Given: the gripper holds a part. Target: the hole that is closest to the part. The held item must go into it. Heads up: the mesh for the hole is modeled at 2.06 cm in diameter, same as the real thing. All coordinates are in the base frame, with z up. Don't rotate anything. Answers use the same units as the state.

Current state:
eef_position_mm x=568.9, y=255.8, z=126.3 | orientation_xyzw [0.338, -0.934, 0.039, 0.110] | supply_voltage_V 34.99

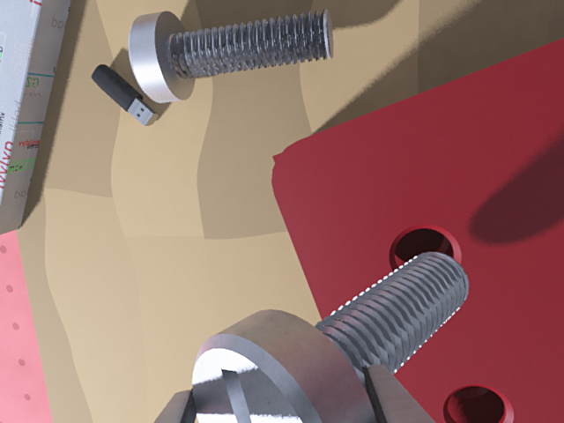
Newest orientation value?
[0.338, -0.934, 0.039, 0.110]
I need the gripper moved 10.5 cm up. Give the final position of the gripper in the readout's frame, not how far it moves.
x=568.9, y=255.8, z=231.3
